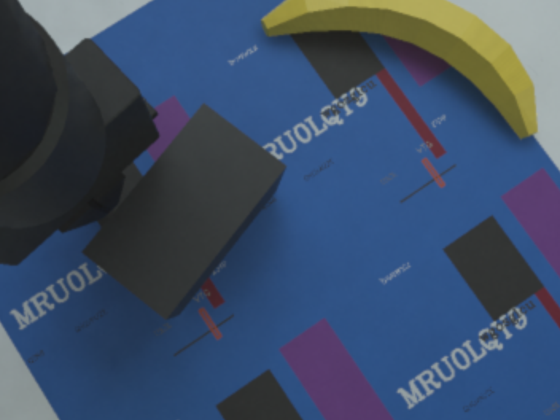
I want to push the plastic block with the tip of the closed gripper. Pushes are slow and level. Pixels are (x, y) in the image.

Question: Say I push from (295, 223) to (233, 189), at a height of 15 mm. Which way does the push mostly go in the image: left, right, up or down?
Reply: left

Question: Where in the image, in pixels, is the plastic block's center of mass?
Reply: (190, 218)

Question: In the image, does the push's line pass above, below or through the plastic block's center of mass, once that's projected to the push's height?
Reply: Above it

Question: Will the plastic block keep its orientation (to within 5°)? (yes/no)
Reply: no
